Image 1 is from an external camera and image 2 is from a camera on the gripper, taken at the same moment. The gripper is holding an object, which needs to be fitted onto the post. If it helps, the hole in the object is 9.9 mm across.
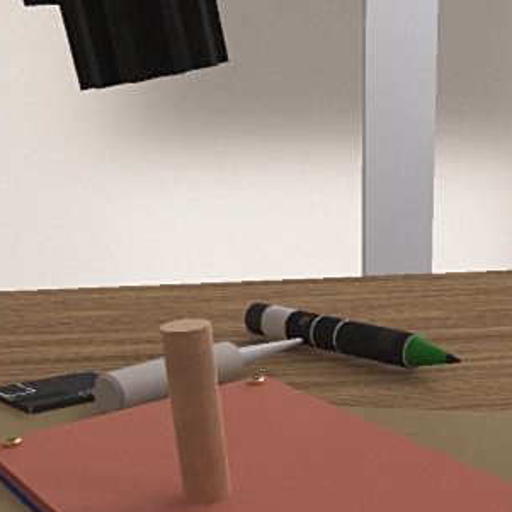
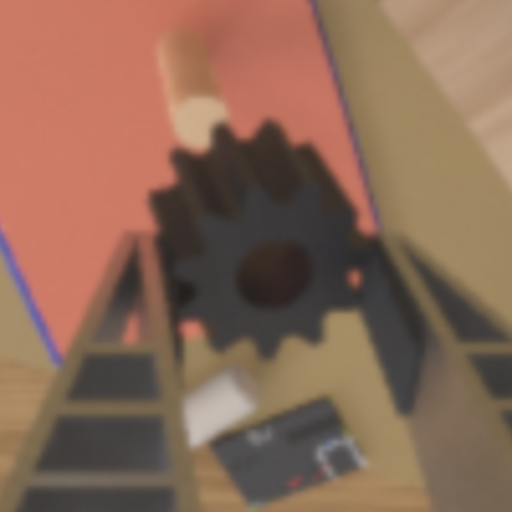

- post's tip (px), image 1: (185, 325)
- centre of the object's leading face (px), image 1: (155, 75)
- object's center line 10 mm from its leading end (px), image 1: (140, 13)
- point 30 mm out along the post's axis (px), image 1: (164, 162)
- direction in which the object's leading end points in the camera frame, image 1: [0.17, 0.91, 0.37]
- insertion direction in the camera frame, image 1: [0.07, 0.93, 0.36]
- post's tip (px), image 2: (201, 121)
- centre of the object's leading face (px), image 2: (239, 203)
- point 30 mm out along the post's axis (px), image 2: (223, 204)
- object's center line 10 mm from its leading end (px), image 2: (258, 240)
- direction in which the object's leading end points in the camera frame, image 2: [-0.10, -0.54, 0.84]
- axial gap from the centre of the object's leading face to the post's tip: 45 mm
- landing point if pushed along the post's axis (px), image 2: (202, 77)
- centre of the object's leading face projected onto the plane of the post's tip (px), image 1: (188, 335)
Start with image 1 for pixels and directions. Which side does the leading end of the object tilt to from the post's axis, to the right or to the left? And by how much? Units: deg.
6° right
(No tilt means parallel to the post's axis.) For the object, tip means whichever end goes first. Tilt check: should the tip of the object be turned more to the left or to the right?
left
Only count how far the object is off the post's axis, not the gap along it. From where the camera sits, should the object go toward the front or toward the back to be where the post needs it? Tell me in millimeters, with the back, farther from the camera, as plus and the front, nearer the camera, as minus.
+8 mm
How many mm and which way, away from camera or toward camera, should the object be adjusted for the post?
8 mm away from the camera.
